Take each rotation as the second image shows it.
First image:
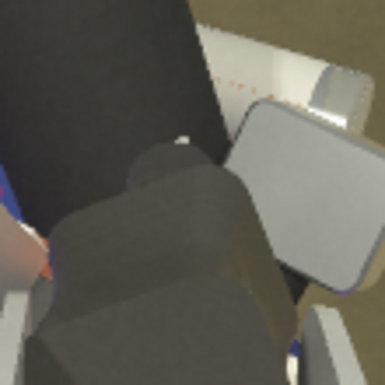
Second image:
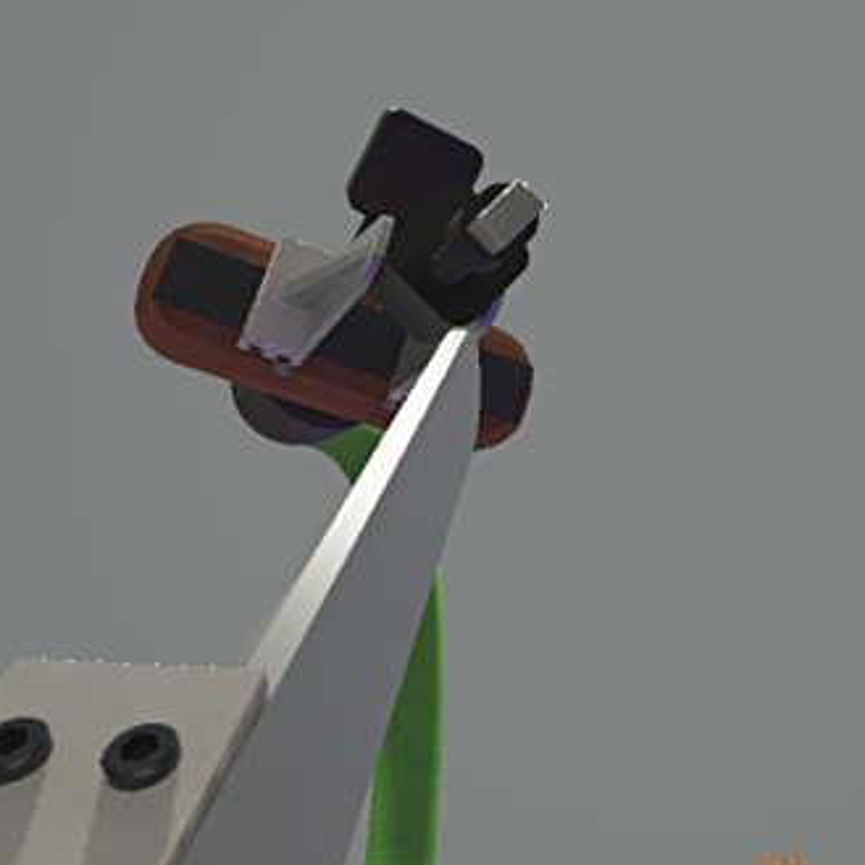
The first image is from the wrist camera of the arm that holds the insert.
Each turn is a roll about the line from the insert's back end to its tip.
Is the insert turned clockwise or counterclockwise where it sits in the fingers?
clockwise
